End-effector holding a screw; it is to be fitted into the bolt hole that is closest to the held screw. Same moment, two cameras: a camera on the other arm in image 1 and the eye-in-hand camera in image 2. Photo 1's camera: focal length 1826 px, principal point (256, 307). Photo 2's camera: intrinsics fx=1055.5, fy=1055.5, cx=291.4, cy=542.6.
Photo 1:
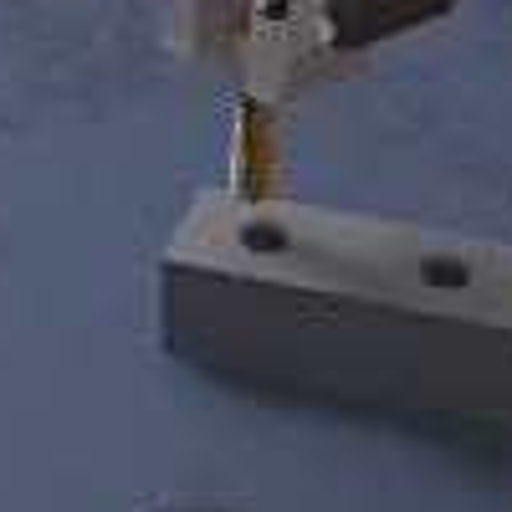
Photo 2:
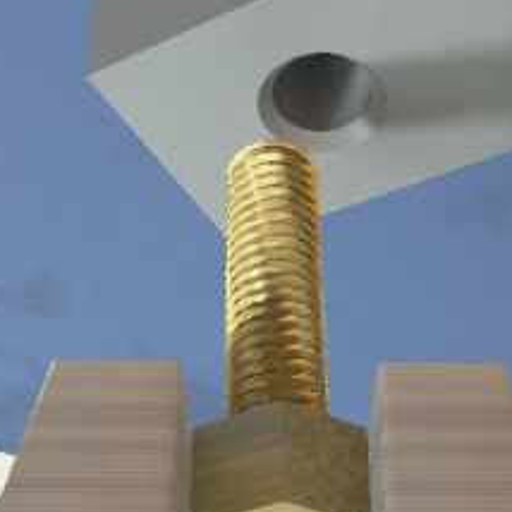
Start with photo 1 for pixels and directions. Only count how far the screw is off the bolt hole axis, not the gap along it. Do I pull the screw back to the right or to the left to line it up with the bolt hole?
right

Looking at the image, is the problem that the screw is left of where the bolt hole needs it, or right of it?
It's left of it.

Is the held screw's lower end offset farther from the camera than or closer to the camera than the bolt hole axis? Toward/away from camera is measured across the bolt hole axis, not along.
farther

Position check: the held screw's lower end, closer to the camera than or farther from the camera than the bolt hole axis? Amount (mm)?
farther, 3.0 mm

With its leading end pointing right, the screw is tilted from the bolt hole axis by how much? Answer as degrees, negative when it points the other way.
-3

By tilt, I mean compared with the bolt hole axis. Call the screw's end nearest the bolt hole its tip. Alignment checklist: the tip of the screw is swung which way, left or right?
left
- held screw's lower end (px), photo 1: (250, 193)
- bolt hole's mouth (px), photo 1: (266, 235)
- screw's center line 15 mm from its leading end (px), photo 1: (256, 125)
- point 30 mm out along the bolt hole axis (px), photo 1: (269, 101)
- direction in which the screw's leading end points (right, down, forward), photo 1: [-0.07, 0.79, 0.61]
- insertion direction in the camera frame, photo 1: [-0.02, 0.78, 0.62]
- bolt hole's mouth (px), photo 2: (322, 104)
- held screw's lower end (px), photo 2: (272, 173)
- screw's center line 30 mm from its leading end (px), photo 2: (278, 476)
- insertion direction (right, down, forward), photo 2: [0.00, -0.92, 0.39]
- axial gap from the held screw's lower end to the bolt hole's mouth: 7.7 mm
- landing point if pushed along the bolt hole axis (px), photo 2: (273, 105)
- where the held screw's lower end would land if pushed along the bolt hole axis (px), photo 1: (249, 226)
